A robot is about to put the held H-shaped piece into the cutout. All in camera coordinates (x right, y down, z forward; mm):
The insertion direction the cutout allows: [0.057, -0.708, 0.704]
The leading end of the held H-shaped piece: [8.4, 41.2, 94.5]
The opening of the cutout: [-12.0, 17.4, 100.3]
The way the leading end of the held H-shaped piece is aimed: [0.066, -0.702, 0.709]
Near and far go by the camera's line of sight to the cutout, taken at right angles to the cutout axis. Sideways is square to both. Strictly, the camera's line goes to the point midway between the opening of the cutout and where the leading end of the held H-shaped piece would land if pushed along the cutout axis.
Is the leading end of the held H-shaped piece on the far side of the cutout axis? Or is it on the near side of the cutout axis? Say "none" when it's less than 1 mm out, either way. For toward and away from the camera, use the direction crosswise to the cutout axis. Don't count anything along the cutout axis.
Far side
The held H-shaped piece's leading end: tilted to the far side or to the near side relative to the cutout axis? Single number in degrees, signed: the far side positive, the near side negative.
0
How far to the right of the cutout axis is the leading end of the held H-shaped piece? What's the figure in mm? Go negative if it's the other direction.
22.1
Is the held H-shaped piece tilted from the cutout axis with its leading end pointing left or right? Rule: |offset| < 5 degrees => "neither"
neither
